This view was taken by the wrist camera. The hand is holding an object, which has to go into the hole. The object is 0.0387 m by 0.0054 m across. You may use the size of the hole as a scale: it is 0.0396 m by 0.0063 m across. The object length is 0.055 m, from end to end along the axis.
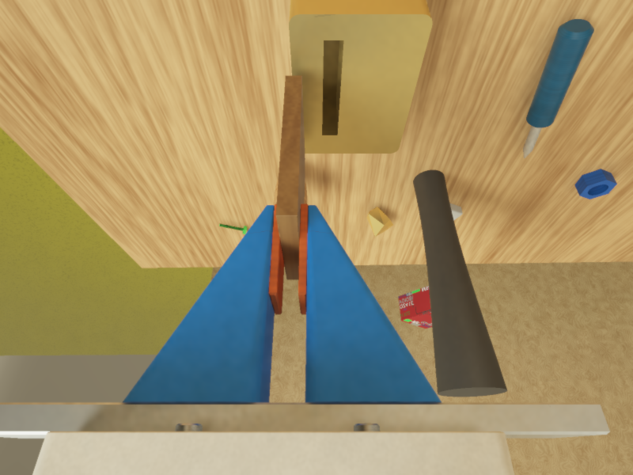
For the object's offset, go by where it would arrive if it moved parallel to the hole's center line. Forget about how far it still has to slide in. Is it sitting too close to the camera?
No
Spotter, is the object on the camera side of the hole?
No
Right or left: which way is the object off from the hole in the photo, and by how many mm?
Left, 12.7 mm
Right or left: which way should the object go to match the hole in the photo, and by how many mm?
Right, 12.7 mm
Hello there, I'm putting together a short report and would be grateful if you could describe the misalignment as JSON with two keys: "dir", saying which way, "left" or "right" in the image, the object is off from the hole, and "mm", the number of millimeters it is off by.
{"dir": "left", "mm": 12.7}
